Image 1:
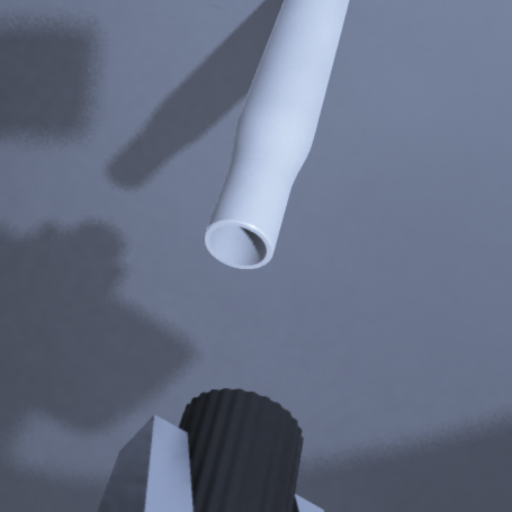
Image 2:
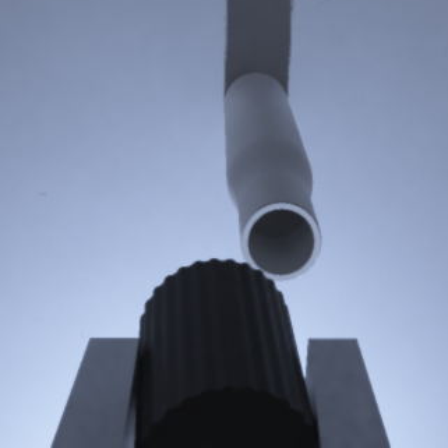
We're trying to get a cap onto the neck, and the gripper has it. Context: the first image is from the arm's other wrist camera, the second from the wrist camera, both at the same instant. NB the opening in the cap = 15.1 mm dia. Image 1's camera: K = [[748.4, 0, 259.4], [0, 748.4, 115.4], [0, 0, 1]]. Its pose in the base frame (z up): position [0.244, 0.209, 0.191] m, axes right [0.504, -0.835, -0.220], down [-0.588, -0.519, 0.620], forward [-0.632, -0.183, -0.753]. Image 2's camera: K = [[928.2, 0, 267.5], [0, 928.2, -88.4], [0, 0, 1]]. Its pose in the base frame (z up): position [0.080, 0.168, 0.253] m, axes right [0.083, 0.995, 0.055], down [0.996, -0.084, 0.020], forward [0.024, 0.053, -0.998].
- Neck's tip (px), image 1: (237, 246)
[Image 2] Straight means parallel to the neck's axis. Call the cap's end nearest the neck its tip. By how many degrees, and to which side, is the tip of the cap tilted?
3° to the left
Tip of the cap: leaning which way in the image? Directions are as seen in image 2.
Left
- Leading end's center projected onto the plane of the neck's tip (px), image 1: (281, 277)
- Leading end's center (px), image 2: (214, 328)
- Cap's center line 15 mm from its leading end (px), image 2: (222, 405)
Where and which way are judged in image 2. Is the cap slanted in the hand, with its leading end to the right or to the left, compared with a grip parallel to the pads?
Left
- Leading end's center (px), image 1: (242, 430)
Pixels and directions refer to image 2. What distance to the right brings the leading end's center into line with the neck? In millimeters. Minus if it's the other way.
+11
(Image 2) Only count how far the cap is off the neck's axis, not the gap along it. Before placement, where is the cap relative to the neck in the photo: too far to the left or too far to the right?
It's too far to the left.
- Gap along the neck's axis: 31 mm
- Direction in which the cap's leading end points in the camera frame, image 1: [0.19, -0.51, 0.84]
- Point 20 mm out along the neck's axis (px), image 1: (209, 335)
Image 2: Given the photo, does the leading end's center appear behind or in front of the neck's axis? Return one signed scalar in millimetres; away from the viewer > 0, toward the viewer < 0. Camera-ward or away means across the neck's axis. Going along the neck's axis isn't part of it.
-2
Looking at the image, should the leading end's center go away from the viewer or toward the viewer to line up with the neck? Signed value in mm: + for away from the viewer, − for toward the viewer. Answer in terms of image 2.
+2
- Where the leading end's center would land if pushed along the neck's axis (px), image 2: (215, 239)
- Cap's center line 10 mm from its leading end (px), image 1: (228, 487)
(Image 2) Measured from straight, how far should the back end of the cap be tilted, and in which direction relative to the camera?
8°, toward the camera
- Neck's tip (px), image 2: (281, 242)
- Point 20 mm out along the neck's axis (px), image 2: (290, 294)
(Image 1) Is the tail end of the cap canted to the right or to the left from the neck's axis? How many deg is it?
0°
